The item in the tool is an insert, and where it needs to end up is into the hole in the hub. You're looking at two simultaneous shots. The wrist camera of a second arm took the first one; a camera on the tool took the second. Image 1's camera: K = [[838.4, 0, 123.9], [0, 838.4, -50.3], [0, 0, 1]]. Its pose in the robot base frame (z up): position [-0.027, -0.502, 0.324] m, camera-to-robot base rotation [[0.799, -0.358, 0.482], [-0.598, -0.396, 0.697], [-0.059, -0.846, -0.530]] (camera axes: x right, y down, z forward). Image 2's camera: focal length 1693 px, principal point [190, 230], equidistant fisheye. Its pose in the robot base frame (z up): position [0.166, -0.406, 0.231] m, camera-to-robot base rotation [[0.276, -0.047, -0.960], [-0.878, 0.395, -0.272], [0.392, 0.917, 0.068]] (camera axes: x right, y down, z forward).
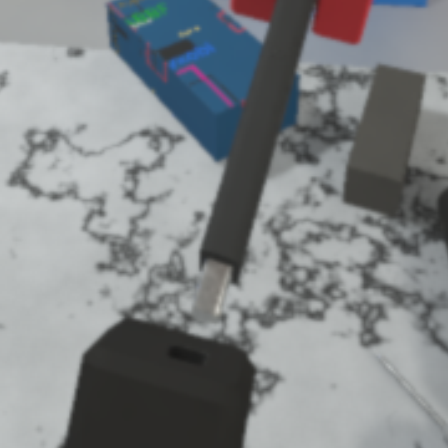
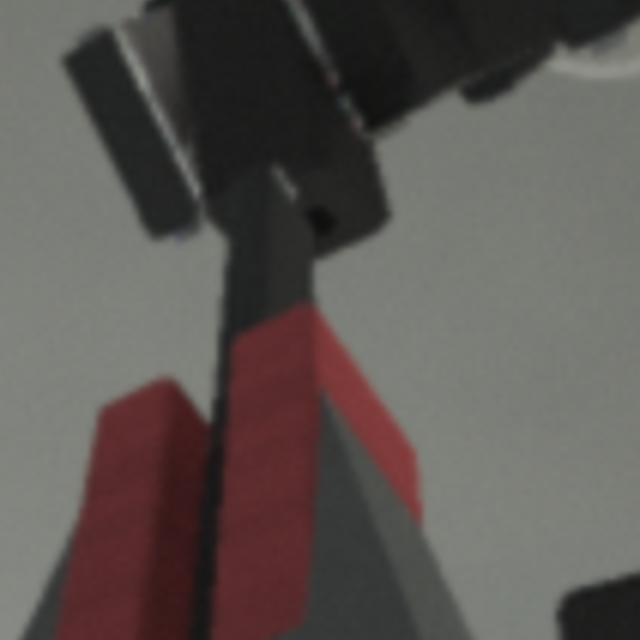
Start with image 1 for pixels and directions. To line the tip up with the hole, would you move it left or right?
Left
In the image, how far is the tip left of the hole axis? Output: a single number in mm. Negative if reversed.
-1.1
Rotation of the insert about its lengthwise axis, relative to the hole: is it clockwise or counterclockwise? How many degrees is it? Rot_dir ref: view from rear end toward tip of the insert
Unclear from this view: somewhere between 13.0° clockwise and 17.0° counterclockwise. I'd look again from closer, or from another side.
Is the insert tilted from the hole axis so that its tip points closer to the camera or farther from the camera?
Closer
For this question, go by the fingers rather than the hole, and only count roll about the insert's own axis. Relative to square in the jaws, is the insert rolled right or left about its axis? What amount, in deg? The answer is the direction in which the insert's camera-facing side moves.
Unclear from this view: somewhere between 13.0° left and 17.0° right. A closer look or another angle would help.
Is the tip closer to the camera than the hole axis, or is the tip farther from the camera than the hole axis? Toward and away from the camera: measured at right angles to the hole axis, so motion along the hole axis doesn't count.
Farther
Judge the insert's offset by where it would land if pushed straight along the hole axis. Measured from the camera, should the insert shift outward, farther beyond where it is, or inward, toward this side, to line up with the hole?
Inward
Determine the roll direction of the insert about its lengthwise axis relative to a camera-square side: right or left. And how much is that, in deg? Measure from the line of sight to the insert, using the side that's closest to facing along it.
Hard to tell from this view: somewhere between 25.0° left and 5.0° right. I'd look again from closer, or from another side.
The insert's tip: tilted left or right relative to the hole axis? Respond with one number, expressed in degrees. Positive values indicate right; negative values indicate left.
-6.4
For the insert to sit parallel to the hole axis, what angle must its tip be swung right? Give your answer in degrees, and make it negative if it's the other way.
6.4
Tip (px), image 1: [204, 316]
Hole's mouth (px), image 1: [187, 354]
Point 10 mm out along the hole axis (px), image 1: [206, 248]
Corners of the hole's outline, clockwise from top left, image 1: [172, 343], [208, 353], [202, 366], [164, 355]
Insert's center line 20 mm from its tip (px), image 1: [253, 150]
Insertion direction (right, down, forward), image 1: [-0.20, 0.97, -0.16]
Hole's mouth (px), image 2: [316, 223]
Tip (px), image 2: [274, 187]
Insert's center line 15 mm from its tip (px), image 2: [271, 260]
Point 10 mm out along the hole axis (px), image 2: [332, 302]
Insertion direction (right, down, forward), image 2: [-0.12, -0.78, 0.61]
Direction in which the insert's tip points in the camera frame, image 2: [0.06, -0.46, 0.89]
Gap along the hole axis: 1.6 mm
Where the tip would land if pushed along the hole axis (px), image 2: [271, 174]
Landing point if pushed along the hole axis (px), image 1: [201, 331]
